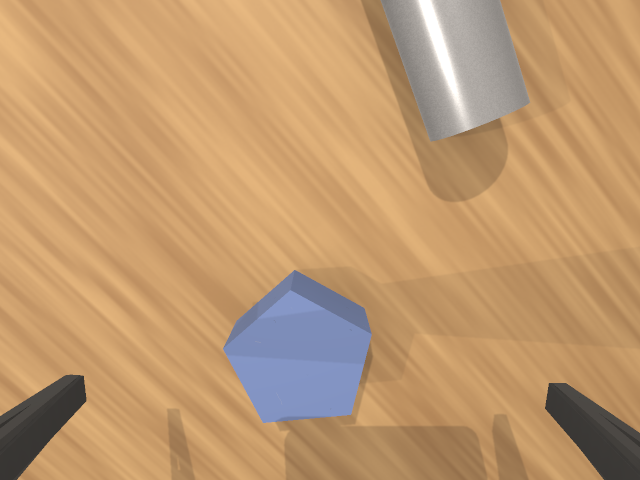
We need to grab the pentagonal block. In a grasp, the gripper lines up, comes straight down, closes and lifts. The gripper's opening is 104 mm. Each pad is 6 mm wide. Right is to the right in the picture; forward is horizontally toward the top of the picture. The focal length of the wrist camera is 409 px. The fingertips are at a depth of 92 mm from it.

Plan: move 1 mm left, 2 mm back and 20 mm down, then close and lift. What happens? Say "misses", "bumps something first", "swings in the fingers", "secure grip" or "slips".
misses

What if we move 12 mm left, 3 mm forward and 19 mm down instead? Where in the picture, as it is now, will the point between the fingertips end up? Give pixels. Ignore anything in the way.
[274, 341]

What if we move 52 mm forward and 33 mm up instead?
[312, 163]

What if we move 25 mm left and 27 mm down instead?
[231, 338]

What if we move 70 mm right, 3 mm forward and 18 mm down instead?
[578, 341]

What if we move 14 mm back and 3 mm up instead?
[316, 458]

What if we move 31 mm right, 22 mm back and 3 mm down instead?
[441, 465]
